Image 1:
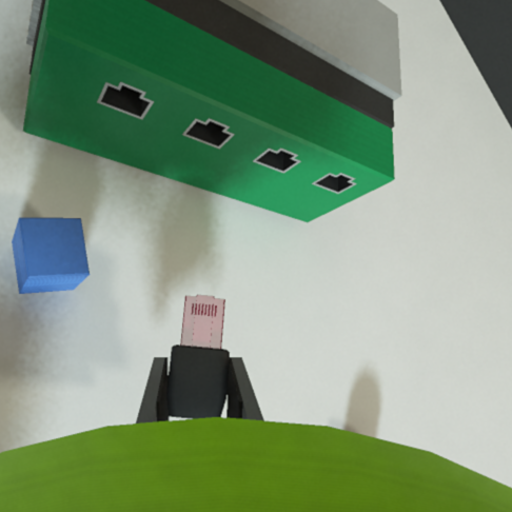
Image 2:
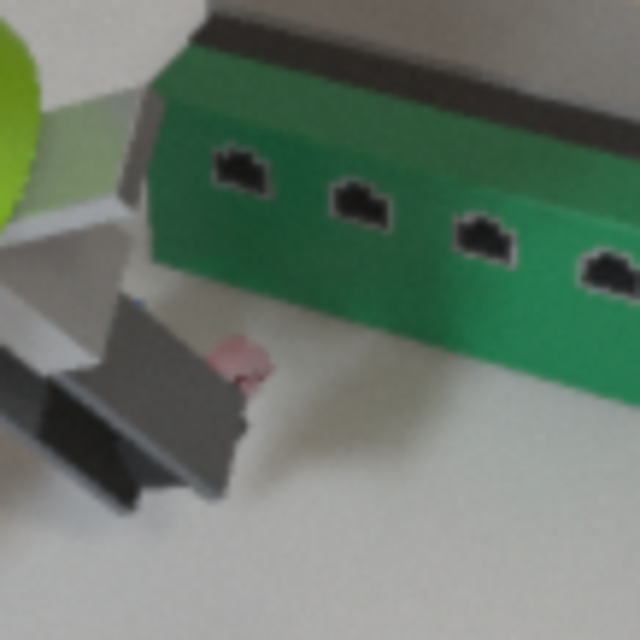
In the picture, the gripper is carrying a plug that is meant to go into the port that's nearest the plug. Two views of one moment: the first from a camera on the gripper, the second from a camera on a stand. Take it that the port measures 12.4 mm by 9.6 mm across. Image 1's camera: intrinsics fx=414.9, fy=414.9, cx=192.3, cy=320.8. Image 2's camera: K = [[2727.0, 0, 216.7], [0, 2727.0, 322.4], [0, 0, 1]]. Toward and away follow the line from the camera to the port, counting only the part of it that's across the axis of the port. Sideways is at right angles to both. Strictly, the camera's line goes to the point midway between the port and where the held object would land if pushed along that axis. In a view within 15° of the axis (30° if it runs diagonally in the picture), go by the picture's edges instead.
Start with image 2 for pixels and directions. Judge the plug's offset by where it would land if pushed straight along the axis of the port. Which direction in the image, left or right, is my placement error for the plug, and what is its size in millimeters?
Right, 1 mm
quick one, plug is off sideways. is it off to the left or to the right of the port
to the right
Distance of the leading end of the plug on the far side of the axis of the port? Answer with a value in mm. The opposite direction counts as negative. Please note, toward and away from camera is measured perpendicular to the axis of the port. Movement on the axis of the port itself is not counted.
-1
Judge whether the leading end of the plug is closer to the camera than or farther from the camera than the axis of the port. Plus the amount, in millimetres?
closer, 1 mm
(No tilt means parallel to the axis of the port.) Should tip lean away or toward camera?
away
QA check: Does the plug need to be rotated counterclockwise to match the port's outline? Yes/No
No
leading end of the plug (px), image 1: (205, 299)
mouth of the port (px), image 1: (208, 134)
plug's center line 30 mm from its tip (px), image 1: (195, 402)
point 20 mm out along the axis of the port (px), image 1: (205, 192)
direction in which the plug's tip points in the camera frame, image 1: [0.09, -0.97, 0.21]
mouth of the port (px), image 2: (360, 206)
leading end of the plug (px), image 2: (246, 358)
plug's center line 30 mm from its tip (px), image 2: (165, 449)
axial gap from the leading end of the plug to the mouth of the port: 54 mm
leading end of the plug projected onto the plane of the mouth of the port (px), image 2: (367, 208)
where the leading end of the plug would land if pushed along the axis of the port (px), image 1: (212, 135)
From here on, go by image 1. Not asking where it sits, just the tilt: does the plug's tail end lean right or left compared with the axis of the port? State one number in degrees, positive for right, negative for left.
-2
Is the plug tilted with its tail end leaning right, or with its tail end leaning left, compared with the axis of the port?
left
